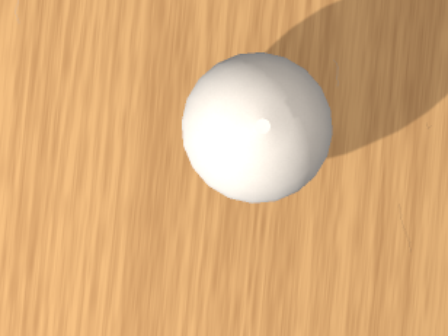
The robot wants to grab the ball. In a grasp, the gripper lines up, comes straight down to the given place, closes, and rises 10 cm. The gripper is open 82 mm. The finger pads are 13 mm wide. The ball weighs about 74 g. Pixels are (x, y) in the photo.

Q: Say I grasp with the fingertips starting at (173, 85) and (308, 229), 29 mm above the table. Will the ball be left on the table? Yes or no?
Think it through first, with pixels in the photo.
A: Way in: clear.
The fingers overlap it by 32 mm from their tips.
Width at the pads: 58 mm
Once gripped, the pads press on it about 20° from head-on.
Weight: about 74 g
Center of mass: (256, 127), 13 mm horizontally from the middle of where it's gripped
The pads can hold that.
Answer: No
